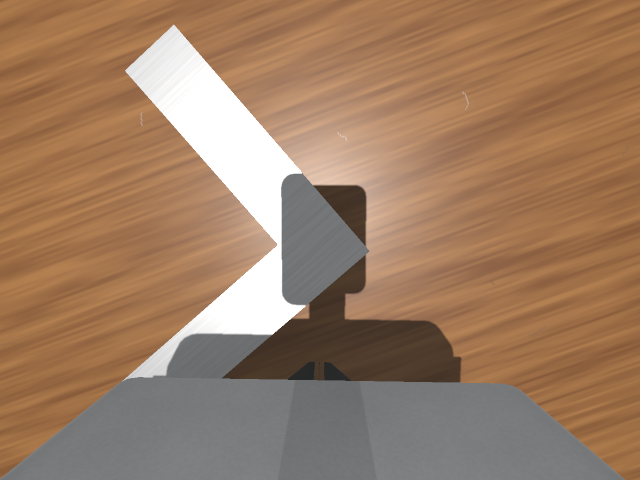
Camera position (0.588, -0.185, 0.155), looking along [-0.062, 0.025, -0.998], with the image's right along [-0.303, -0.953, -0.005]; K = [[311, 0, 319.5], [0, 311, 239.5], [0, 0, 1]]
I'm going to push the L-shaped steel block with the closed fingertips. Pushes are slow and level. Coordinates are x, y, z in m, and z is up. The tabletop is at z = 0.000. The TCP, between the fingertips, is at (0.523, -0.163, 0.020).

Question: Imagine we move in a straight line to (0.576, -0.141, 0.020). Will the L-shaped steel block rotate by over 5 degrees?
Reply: No.
